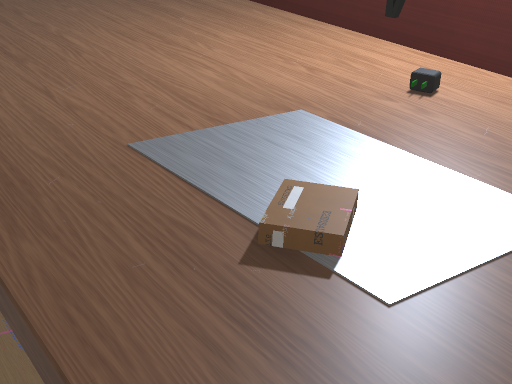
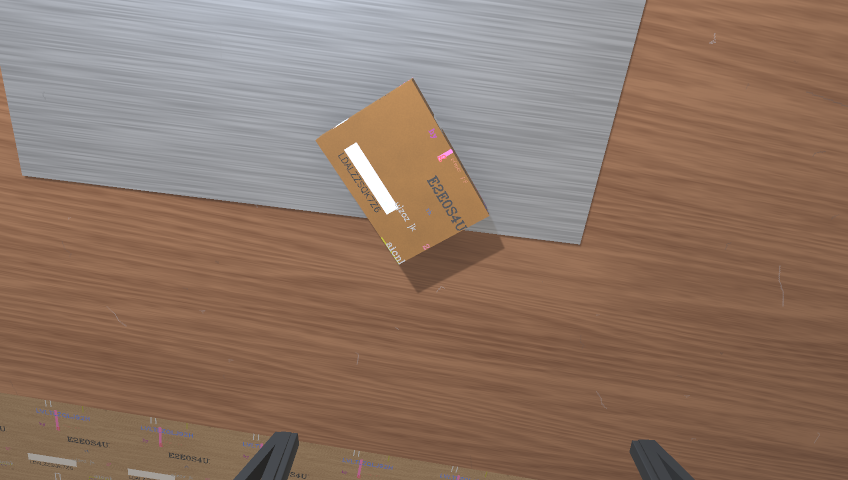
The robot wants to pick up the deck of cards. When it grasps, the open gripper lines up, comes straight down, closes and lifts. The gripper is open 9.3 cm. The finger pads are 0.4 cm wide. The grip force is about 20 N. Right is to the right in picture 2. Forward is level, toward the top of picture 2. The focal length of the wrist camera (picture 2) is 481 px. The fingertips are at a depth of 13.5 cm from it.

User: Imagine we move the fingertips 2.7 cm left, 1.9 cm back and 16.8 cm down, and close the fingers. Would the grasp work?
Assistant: No

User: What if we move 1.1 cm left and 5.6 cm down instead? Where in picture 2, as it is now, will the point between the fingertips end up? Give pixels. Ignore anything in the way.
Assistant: [427, 330]

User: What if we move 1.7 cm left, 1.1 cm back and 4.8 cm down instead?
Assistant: [412, 367]

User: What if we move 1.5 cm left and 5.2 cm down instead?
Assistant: [416, 336]
